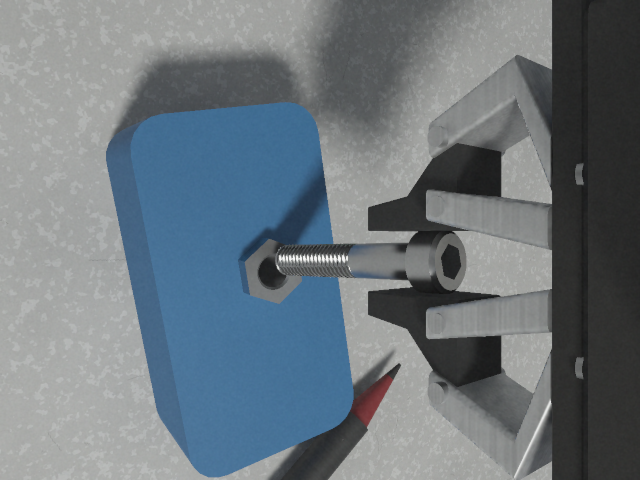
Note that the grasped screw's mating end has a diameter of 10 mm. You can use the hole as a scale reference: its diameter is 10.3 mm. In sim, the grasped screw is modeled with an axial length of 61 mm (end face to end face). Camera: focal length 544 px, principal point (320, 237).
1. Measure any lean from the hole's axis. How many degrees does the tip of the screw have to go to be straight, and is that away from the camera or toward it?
11°, away from the camera

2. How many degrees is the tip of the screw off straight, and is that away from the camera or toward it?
11°, toward the camera

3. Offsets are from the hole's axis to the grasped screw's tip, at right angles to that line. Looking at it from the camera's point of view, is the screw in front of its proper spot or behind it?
behind

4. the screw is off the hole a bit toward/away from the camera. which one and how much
away, 1.8 mm

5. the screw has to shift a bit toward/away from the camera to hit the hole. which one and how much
toward, 1.8 mm

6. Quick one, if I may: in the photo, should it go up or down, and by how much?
Down, 4.7 mm

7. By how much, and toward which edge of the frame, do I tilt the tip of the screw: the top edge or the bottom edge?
9° toward the top edge

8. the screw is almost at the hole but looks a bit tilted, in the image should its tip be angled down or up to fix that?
its tip should be angled up.
